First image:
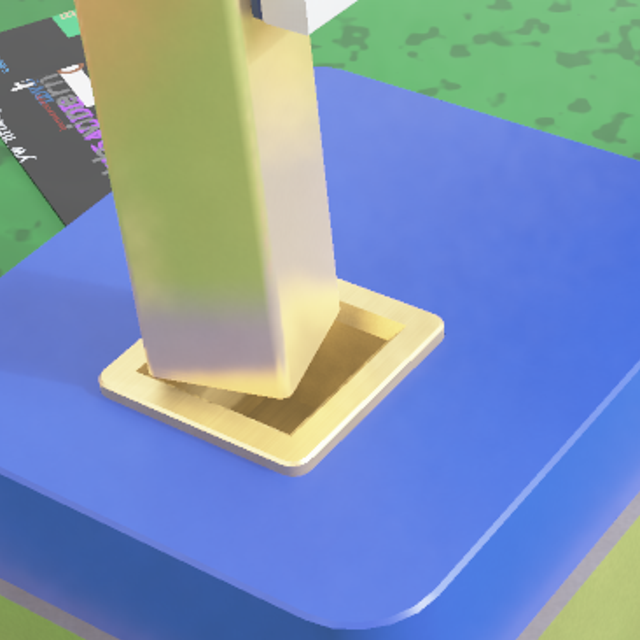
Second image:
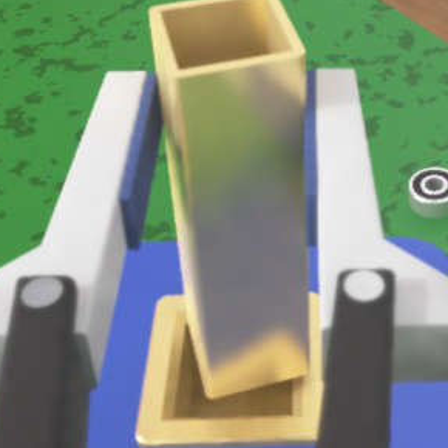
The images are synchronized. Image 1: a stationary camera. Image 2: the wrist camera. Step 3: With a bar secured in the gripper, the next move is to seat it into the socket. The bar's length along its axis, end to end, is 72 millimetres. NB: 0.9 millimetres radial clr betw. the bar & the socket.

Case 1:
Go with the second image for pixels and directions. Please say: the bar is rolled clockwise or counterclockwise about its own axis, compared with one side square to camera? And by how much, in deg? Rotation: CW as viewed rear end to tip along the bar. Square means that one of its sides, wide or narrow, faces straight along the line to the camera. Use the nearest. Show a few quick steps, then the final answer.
Across its tip, its midline runs from (196, 357) to (298, 331)
Square to the camera, that would run from (195, 349) to (299, 338)
So it's rolled about 10° counterclockwise
Answer: counterclockwise, 10 degrees
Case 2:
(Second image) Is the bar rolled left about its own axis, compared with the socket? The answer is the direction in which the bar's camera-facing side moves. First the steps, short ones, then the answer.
Across its tip, its midline runs from (196, 357) to (298, 331)
Matched to the socket, that would run from (195, 345) to (300, 343)
So it's rolled about 16° right
Answer: no
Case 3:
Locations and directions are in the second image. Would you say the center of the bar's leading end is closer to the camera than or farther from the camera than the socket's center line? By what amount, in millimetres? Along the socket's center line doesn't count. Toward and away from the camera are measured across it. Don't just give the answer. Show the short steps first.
The second image: tip at (248, 344), socket at (235, 361)
The first image: tip at (245, 339), socket at (271, 348)
Let g be the gap along the axis, d the offset away from the second image's camera, and s the offset to the right in the second image
s ≈ 2.6 mm
In the second image it looks 2.8 mm out along the axis: 0.62 g + 0.79 d - 0.01 s = 2.8
In the first image it looks 1.6 mm out along the axis: 0.78 g - 0.5 d + 0.36 s = 1.6
Solving: g = 2.1 mm, d = 1.9 mm
Answer: farther, 1.9 mm
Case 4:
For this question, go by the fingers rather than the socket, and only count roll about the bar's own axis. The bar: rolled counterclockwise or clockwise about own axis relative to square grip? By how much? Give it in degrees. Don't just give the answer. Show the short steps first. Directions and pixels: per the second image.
Across its tip, its midline runs from (196, 357) to (298, 331)
Square in the fingers, that would run from (195, 345) to (300, 343)
So it's rolled about 16° counterclockwise
Answer: counterclockwise, 16 degrees
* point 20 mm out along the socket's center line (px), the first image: (253, 223)
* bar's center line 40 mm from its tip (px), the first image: (204, 71)
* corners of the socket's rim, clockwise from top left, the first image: (155, 367), (257, 279), (386, 329), (287, 423)
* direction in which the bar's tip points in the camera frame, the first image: [0.08, 0.73, 0.68]
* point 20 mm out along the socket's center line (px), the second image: (229, 289)
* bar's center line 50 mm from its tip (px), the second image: (233, 143)
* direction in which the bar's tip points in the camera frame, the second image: [0.00, 0.82, 0.57]
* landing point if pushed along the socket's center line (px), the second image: (248, 351)
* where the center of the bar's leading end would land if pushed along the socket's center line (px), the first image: (247, 352)
